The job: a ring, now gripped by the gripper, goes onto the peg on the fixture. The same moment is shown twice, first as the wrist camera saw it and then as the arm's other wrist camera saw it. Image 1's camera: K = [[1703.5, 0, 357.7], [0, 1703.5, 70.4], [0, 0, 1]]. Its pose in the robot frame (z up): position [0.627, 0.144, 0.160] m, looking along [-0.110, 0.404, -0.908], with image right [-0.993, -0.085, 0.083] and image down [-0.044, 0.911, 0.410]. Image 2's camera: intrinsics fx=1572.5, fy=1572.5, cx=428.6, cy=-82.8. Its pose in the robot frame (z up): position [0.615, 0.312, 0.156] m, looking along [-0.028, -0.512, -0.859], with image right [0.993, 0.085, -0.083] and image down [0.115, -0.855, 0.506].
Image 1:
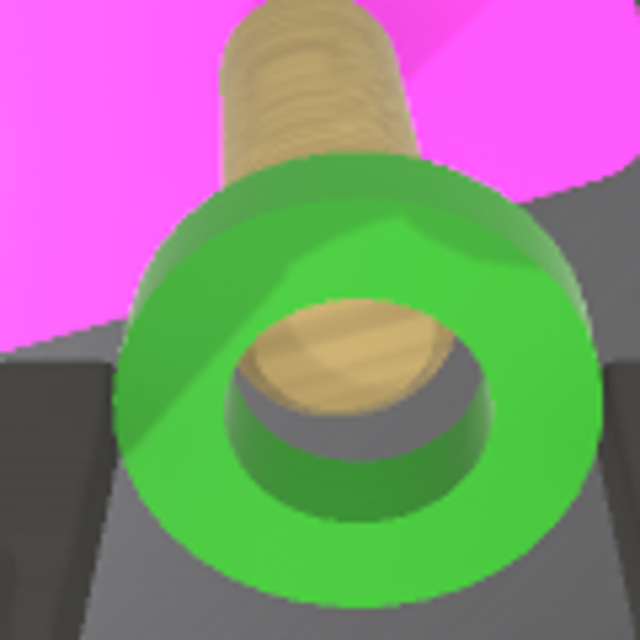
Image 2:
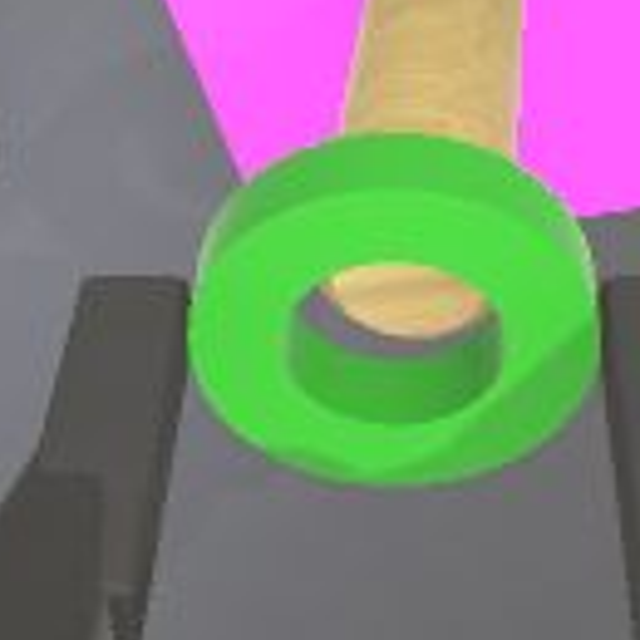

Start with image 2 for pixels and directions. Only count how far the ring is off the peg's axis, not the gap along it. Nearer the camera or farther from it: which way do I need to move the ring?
Farther from it.
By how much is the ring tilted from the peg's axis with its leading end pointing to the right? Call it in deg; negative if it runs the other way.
-5
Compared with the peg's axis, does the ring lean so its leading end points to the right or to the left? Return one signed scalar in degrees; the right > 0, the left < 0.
-5
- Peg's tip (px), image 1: (344, 334)
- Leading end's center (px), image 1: (358, 356)
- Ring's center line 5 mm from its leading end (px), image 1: (358, 395)
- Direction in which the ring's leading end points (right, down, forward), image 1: [0.00, -0.40, 0.91]
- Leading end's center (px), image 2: (396, 284)
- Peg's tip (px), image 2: (408, 281)
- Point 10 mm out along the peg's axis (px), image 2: (396, 366)
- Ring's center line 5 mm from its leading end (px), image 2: (395, 327)
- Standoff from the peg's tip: 1.5 mm
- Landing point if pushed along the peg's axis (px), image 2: (397, 272)
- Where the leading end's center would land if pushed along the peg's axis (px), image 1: (356, 345)
